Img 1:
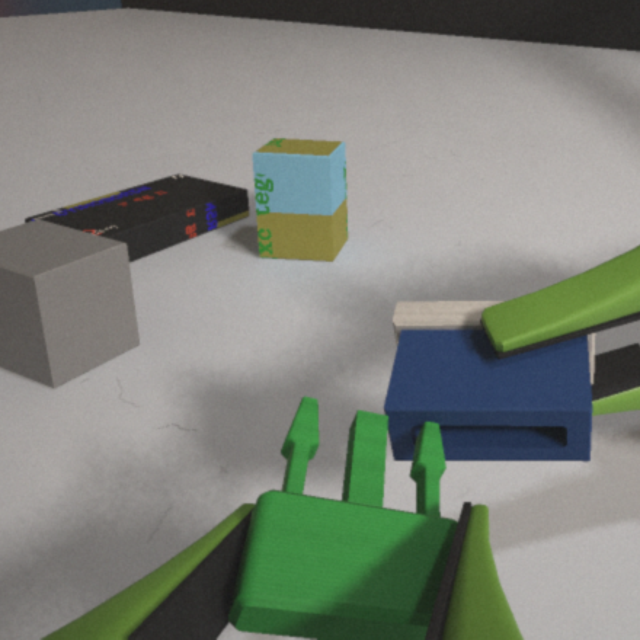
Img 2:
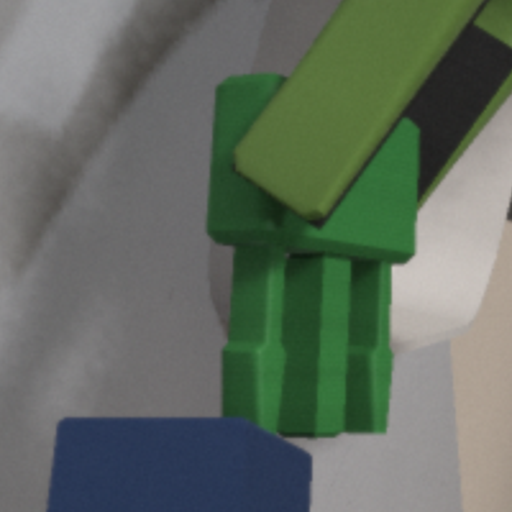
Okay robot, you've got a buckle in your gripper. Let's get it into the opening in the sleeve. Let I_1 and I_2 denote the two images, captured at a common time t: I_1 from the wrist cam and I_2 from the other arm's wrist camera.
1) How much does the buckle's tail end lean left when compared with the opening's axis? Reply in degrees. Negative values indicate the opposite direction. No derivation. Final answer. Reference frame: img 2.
1
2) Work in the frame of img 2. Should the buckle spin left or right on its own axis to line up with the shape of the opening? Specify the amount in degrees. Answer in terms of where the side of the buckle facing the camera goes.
Right, 25°
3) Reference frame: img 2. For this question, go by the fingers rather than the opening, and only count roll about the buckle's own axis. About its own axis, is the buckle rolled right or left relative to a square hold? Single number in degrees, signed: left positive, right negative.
25
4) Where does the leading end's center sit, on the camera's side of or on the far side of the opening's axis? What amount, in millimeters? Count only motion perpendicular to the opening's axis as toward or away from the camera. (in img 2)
Far side, 17.0 mm
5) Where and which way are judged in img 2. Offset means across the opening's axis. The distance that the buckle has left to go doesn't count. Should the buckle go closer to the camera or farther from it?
Closer
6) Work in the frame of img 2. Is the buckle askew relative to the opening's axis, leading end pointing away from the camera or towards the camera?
Away
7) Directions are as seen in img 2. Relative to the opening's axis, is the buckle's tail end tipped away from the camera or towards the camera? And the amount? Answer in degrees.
Towards, 8°
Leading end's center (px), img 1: (368, 419)
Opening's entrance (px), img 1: (489, 436)
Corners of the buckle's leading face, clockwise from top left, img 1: (302, 395), (439, 423), (430, 441), (295, 415)
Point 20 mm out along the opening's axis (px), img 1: (480, 555)
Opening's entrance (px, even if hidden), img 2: (203, 436)
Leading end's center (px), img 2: (309, 437)
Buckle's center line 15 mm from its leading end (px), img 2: (317, 273)
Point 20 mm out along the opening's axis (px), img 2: (224, 192)
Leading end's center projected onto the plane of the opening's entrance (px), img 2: (308, 453)
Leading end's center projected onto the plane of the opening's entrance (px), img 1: (370, 412)
